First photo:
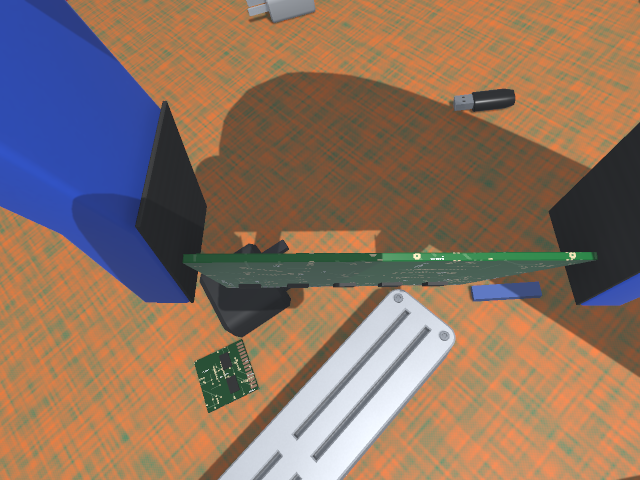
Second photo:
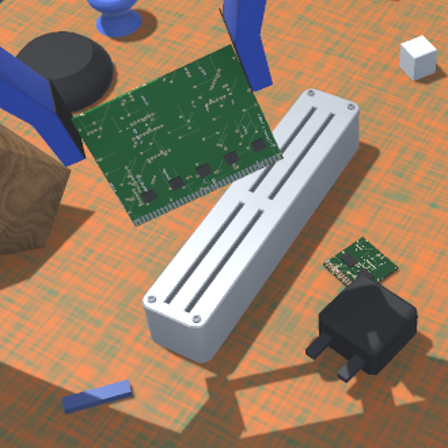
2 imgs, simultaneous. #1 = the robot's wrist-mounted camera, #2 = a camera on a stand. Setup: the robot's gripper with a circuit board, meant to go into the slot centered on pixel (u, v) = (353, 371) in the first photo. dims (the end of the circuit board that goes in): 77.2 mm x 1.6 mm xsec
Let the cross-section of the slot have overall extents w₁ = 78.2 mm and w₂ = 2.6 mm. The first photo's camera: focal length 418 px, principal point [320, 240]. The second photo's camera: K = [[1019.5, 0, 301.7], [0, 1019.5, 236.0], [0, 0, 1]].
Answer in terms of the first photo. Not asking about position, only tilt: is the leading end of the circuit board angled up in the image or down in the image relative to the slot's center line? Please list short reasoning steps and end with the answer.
Leading end at [346, 284]
50 mm back along its center line: [382, 266]
If it were straight, that would be at [321, 210]
The difference has a component of 52.9 px down in the image
At about 4.1 px/mm, that's 52.9 / 4.1 = 12.9 mm
Its tail end leans asin(12.9 / 50) = 15° that way, so its leading end points up in the image
Final answer: up
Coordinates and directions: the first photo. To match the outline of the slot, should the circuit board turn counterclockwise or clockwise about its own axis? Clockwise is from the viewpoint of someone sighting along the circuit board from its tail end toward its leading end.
counterclockwise
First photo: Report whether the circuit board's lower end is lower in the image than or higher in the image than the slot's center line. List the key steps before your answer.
Leading end at [346, 284], slot at [353, 371]
Gap along the axis ≈ 73.2 mm
Pushed straight in, it lands at [363, 333]
Its miss has a component of 37.4 px up in the image
Scale that way ≈ 2.13 px/mm
Offset = 37.4 / 2.13 = 17.6 mm
Final answer: higher
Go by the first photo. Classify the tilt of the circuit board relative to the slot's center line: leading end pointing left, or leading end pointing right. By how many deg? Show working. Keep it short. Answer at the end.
Leading end at [346, 284]
50 mm back along its center line: [382, 266]
If it were straight, that would be at [321, 210]
The difference has a component of 57.8 px right
At about 4.55 px/mm, that's 57.8 / 4.55 = 12.7 mm
Its tail end leans asin(12.7 / 50) = 15° that way, so its leading end points left
Final answer: left, 15 degrees
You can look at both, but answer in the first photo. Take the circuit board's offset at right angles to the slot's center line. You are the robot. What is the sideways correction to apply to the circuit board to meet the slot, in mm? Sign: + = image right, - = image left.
-5.4 mm
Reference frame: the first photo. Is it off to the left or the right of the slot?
right
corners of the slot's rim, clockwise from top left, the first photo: [404, 310], [408, 313], [298, 437], [294, 432]
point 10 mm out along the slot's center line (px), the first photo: [351, 368]
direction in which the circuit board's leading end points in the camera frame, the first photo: [-0.09, 0.18, 0.98]
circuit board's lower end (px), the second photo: [209, 192]
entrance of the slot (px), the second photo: [225, 258]
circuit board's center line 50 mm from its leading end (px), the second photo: [164, 107]
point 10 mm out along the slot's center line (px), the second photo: [223, 246]
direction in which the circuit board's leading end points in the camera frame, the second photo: [0.35, 0.73, 0.59]
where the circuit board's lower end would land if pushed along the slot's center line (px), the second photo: [223, 285]
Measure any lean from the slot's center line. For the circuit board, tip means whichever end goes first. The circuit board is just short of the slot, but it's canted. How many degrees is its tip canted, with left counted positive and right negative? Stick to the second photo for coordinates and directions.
-16°
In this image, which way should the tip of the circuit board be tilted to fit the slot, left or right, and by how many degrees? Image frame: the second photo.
Left, 16 degrees
